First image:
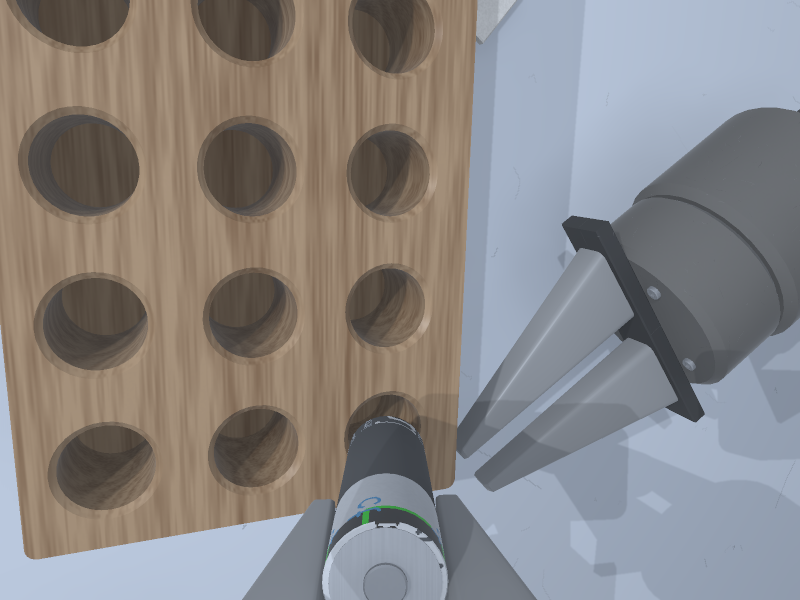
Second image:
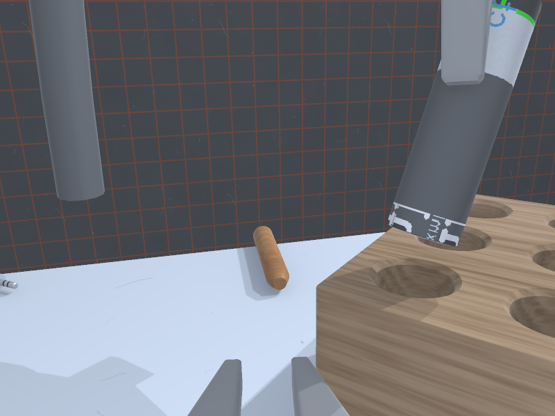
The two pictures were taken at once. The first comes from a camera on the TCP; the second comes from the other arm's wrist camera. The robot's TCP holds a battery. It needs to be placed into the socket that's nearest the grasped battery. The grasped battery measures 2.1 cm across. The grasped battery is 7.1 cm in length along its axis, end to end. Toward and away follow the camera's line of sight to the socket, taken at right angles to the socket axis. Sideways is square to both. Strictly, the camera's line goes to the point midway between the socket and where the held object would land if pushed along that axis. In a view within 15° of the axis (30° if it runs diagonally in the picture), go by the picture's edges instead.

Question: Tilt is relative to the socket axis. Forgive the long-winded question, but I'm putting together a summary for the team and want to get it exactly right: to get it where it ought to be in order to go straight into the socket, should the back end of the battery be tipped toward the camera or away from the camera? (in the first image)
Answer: Away
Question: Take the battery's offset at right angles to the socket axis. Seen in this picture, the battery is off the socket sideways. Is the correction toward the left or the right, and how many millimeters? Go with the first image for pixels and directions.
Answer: Toward the right, 3.6 mm
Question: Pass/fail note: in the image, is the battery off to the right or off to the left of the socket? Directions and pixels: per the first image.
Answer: Off to the left
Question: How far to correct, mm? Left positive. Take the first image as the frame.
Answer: -3.6 mm
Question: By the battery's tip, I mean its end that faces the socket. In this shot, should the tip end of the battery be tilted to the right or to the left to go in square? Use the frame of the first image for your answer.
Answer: It should be tilted to the left.
